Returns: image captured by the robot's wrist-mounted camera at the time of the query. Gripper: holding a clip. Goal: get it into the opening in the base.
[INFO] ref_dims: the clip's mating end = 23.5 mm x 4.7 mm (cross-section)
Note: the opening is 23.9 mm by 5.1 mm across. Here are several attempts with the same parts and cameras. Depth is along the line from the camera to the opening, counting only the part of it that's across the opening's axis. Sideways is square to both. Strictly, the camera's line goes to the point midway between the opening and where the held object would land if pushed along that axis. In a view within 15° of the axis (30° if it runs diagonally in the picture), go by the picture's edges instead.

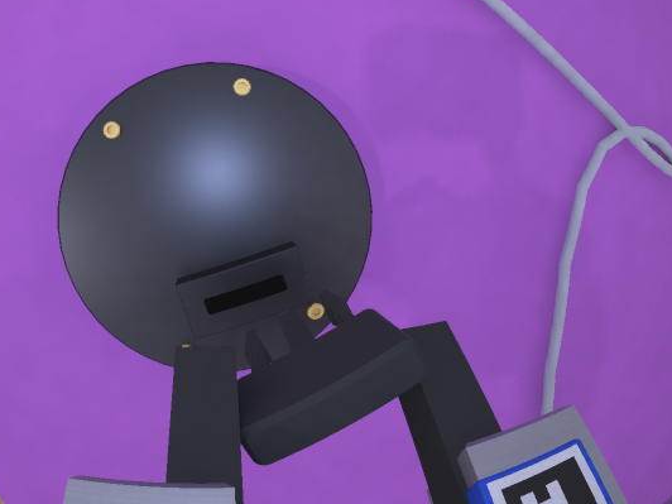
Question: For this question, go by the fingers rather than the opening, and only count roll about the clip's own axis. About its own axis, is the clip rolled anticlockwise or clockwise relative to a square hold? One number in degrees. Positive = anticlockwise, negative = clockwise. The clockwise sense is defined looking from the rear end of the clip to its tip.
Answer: 27
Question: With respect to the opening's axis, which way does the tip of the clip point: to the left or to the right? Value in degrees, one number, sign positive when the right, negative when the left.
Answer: 0
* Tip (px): (290, 320)
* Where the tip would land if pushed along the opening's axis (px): (276, 291)
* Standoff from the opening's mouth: 25.9 mm

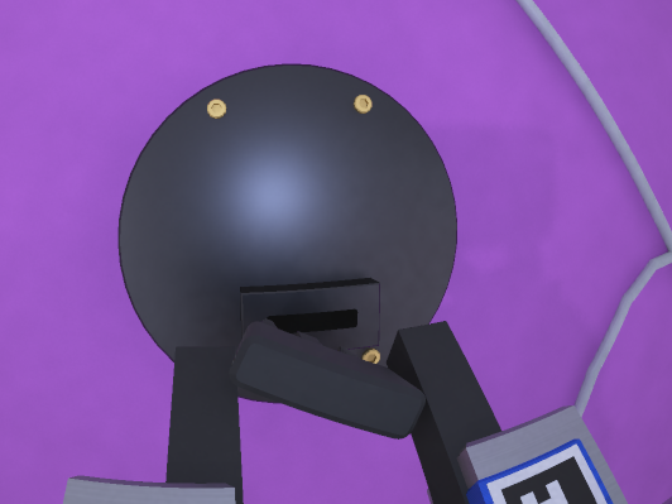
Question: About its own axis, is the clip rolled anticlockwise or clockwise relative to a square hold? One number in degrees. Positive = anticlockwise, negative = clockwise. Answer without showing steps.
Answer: -25
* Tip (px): (302, 343)
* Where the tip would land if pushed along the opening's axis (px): (295, 329)
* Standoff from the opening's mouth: 12.2 mm

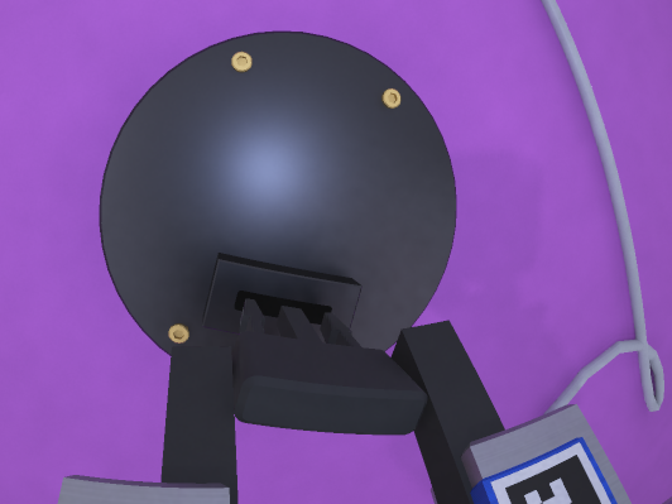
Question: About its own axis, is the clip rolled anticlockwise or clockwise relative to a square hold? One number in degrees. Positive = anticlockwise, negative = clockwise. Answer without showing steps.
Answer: -15
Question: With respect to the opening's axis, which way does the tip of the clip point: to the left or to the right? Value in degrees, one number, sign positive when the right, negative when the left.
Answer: 0
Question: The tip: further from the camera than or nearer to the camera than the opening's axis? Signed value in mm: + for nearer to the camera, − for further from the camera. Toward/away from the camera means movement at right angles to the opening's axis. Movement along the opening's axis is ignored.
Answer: 0.1
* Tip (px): (288, 316)
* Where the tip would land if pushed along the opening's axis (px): (284, 308)
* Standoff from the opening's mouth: 6.0 mm

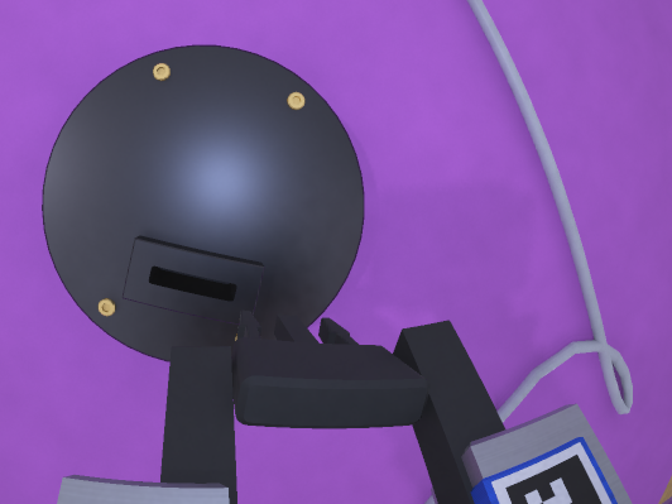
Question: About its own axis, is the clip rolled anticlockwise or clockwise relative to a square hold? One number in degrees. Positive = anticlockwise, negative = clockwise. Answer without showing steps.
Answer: -10
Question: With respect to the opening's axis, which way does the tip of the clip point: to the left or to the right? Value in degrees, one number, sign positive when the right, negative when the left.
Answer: 0
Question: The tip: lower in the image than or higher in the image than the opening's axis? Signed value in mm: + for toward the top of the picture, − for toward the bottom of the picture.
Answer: -5.8
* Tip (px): (285, 324)
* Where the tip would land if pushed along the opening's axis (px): (272, 303)
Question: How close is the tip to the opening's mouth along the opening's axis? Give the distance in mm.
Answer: Unclear when looking along the axis: about 11 to 24 mm. A side view would help.
